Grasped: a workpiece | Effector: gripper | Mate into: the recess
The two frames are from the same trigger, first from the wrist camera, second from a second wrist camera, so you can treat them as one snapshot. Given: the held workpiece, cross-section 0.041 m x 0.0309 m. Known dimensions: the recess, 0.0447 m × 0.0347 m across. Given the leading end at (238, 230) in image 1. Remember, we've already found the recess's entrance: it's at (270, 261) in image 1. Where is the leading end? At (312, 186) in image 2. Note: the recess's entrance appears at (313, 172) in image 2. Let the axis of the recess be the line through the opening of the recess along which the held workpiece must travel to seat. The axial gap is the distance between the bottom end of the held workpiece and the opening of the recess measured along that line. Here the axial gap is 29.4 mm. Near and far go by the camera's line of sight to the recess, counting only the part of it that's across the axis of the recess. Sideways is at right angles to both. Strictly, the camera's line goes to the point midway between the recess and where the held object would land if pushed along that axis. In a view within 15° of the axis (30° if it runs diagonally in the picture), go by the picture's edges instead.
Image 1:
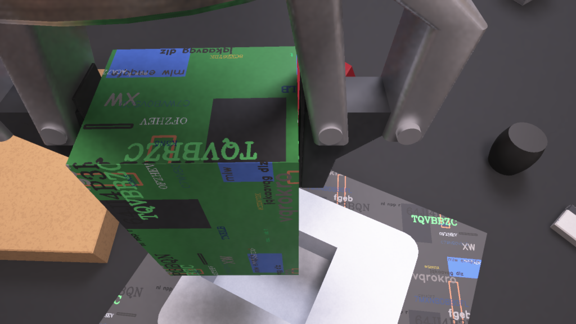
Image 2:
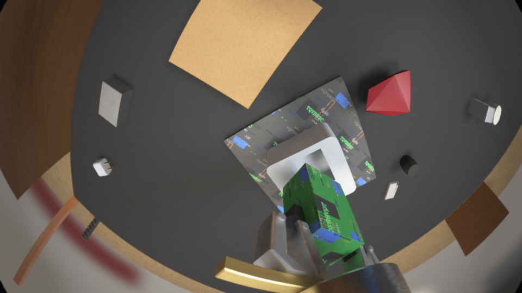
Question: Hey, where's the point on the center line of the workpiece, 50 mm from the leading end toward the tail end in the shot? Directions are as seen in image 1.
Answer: (208, 141)

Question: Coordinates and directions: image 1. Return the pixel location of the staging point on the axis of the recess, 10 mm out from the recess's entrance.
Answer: (269, 254)

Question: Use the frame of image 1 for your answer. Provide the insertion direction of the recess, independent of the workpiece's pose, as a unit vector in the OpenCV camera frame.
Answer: [0.01, 0.52, 0.85]

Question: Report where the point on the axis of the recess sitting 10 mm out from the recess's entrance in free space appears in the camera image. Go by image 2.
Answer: (315, 178)

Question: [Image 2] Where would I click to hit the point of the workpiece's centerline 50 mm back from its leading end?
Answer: (323, 232)

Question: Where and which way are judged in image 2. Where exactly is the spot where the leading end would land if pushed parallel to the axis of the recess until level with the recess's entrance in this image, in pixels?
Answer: (307, 166)

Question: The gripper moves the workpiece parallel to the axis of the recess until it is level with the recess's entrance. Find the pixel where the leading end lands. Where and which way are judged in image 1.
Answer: (246, 256)

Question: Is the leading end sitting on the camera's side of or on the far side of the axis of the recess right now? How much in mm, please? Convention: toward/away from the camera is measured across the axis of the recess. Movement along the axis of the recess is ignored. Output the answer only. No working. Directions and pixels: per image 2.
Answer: camera's side, 9.0 mm

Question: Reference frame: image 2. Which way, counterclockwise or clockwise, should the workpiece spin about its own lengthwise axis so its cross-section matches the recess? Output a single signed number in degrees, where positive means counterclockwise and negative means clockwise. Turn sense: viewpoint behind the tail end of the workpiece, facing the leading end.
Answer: -26

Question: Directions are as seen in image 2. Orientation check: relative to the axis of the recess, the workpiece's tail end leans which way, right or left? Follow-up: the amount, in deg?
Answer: right, 1 degree

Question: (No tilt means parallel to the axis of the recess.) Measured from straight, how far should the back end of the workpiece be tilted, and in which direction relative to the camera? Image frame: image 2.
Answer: 2°, away from the camera

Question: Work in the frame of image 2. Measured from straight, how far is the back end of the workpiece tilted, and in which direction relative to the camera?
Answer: 2°, toward the camera

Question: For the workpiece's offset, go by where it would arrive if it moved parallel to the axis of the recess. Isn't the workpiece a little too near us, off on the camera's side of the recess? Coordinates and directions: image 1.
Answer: No

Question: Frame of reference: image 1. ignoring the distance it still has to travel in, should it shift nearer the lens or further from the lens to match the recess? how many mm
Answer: nearer the lens, 4.9 mm
